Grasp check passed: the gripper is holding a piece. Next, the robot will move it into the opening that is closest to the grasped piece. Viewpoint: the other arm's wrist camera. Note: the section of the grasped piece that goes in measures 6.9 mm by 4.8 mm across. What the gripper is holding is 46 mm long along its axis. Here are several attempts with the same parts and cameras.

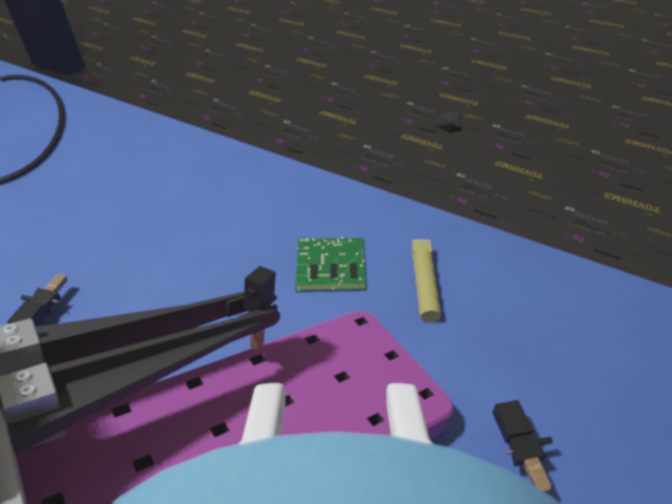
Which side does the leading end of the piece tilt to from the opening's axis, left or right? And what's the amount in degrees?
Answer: 3.2° right
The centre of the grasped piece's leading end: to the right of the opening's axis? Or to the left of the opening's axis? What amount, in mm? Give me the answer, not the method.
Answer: 1 mm left
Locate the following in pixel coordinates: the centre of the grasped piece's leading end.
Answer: (256, 346)

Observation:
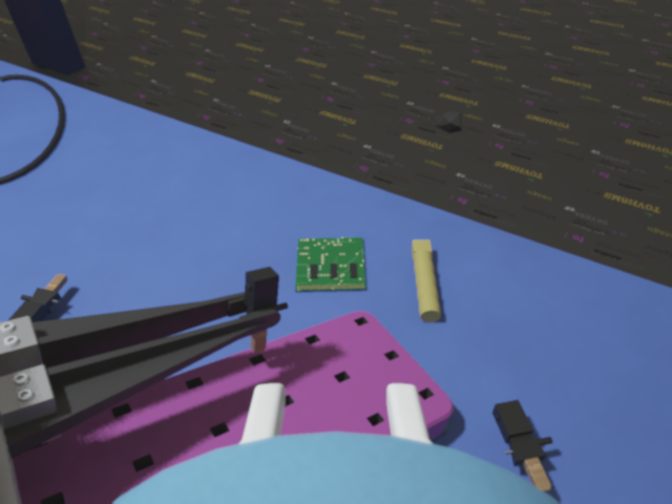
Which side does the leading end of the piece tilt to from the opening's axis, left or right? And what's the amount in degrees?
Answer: 3.0° right
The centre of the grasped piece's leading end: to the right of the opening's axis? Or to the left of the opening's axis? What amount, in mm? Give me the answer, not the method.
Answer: 0 mm
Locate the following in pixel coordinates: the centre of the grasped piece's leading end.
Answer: (257, 350)

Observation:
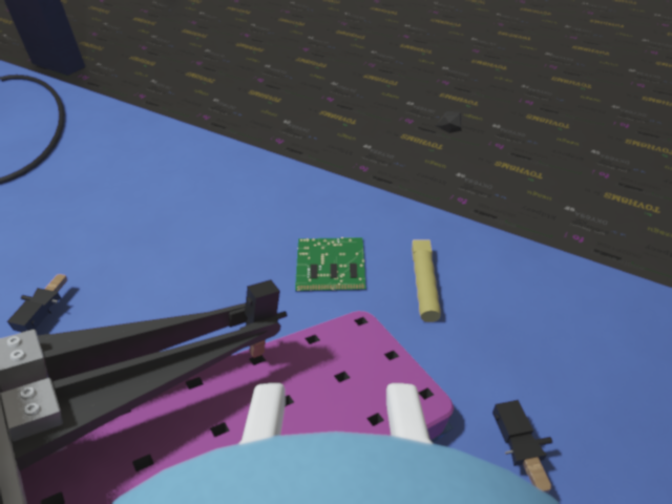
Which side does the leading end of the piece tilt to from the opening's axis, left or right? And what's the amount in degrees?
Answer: 0.5° right
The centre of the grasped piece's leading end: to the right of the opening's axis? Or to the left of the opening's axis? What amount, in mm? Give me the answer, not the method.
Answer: 1 mm left
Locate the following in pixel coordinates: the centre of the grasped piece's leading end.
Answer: (256, 353)

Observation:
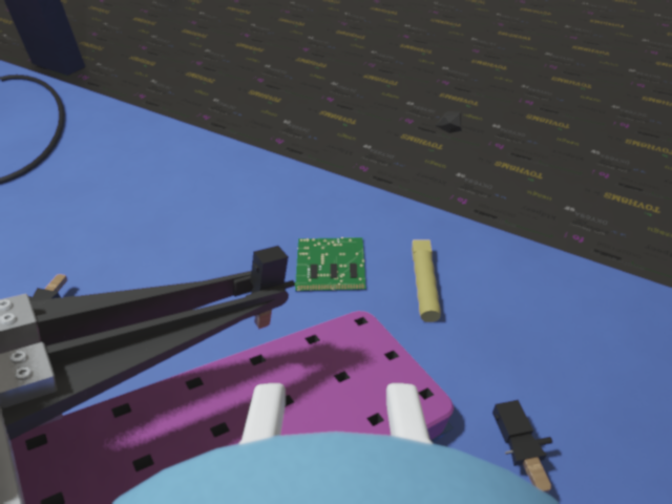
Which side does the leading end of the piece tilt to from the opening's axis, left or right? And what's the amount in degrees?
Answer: 0.0°
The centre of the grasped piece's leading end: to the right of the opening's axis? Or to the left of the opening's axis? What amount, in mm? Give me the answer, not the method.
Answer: 0 mm
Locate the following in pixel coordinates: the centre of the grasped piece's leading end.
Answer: (261, 325)

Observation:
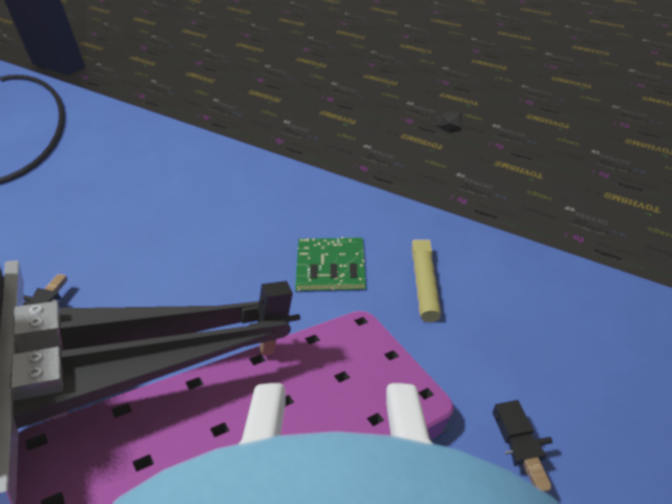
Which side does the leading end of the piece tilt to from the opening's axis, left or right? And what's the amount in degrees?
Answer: 0.8° left
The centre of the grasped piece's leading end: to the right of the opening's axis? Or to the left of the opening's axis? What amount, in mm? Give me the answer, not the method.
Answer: 4 mm right
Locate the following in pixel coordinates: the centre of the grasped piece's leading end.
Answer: (266, 352)

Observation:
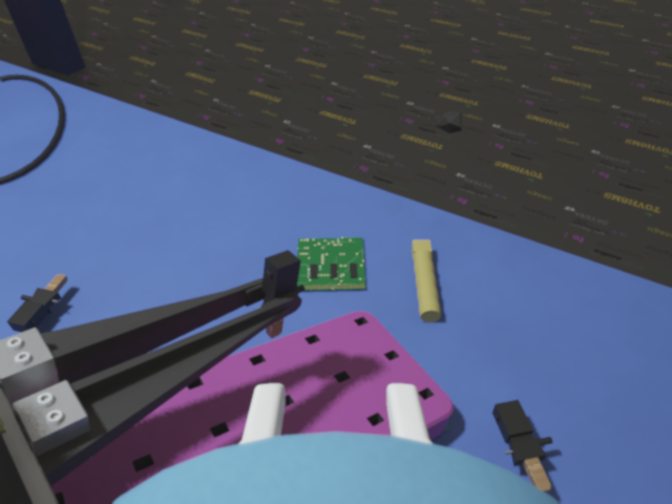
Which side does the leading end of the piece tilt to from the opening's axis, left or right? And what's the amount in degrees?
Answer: 0.8° right
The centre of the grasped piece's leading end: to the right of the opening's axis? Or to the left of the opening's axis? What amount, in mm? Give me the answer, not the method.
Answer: 6 mm right
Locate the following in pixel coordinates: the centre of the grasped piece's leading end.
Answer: (273, 334)
